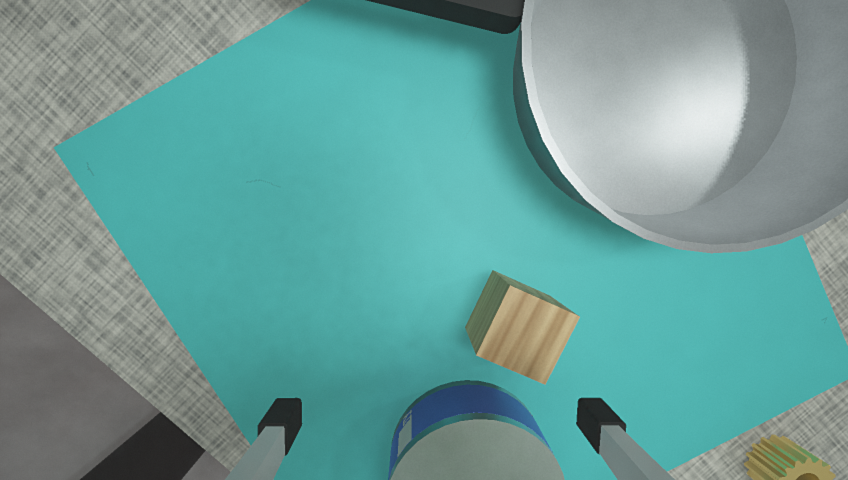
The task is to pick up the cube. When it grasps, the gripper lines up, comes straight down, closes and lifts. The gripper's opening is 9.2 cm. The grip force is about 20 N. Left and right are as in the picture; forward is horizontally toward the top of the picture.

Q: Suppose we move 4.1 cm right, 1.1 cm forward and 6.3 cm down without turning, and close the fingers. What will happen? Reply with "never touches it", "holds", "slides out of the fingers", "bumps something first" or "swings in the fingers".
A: holds
